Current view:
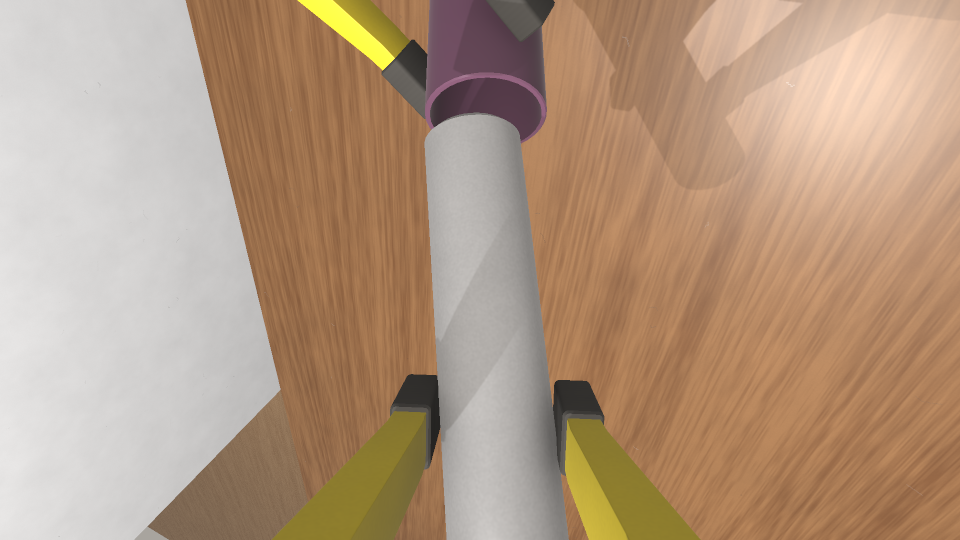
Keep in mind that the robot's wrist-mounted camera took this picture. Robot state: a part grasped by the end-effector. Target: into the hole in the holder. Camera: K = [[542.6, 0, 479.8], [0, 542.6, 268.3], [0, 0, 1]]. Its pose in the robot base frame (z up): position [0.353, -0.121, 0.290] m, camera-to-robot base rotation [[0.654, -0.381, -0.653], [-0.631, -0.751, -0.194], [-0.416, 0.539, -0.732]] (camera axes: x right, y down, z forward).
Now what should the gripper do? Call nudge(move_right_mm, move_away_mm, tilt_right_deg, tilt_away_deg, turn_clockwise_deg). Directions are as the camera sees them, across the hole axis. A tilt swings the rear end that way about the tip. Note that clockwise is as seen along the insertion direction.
nudge(3.9, 0.9, -4, -4, 0)
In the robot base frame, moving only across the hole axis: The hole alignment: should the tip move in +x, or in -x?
+x
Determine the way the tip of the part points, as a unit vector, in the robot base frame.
[0.10, 0.70, -0.71]
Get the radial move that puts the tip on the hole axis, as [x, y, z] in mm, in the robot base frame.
[1.9, -2.9, -2.1]
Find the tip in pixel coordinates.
[471, 136]
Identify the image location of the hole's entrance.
[485, 116]
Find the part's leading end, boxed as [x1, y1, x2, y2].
[431, 112, 511, 157]
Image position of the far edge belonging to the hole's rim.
[485, 149]
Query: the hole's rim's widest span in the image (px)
112
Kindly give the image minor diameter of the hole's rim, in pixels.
71
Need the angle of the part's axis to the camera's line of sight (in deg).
58
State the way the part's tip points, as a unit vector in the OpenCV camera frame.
[-0.08, -0.94, 0.32]
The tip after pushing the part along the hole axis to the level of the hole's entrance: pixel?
[471, 114]
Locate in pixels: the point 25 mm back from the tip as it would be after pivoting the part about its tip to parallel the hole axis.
[471, 217]
